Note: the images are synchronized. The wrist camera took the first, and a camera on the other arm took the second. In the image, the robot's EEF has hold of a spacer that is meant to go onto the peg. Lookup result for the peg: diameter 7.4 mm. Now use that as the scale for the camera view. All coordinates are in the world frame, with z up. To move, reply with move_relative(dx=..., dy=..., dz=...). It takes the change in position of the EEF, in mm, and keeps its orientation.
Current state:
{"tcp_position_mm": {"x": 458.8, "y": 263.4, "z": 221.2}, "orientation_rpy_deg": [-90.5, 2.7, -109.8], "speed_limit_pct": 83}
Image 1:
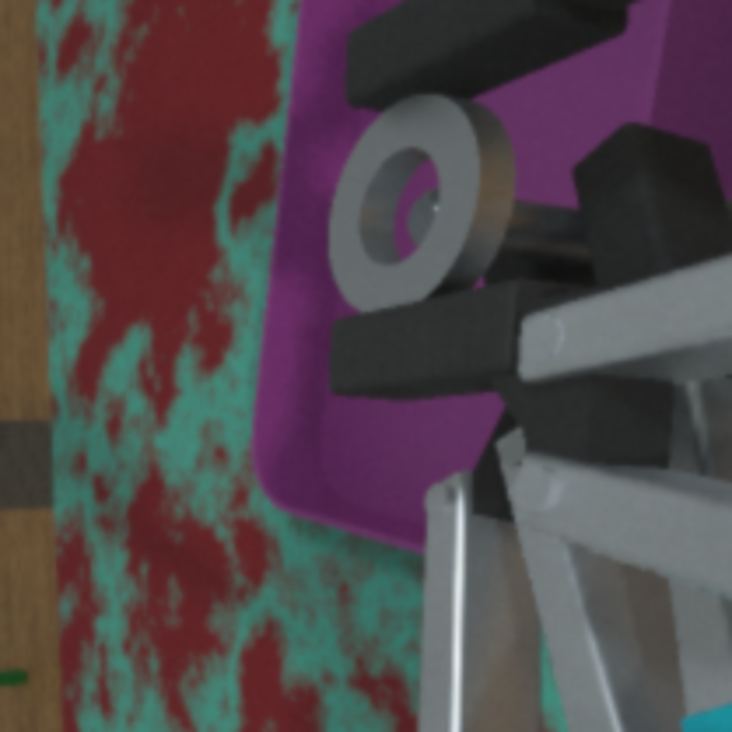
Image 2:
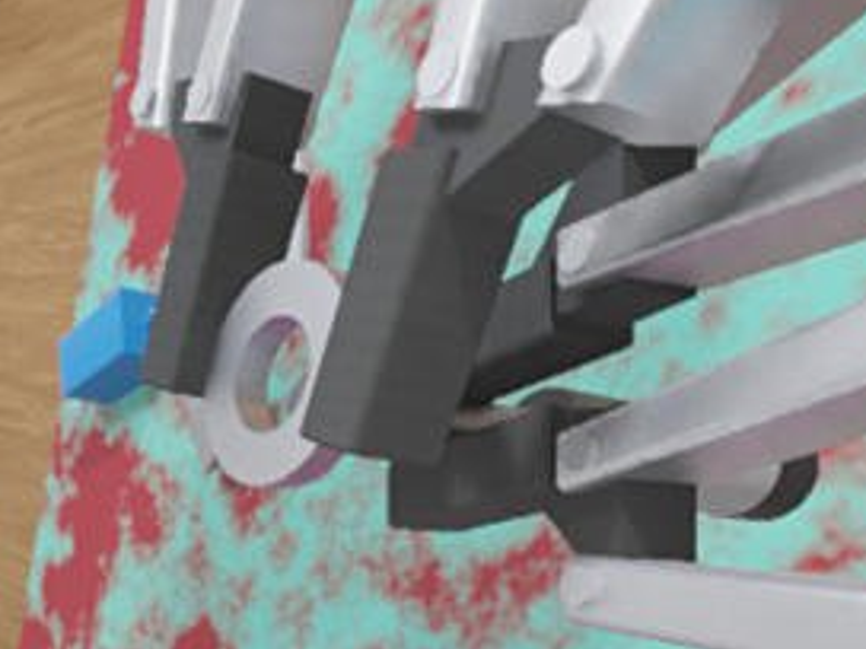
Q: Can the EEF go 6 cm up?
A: move_relative(dx=0.0, dy=0.0, dz=60.0)
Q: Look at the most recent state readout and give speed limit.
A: 83%
